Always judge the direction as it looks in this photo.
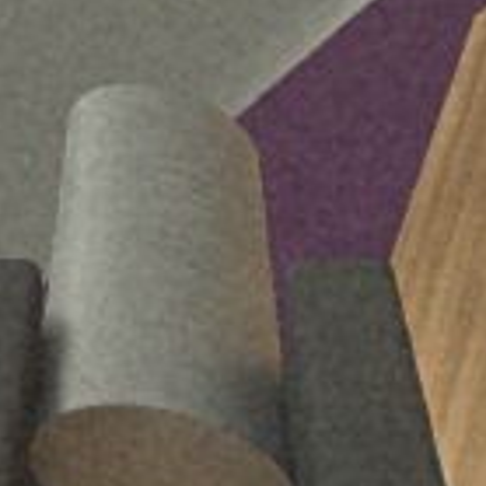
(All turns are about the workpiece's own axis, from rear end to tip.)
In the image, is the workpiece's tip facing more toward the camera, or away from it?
away

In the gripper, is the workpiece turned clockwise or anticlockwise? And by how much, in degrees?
19° clockwise
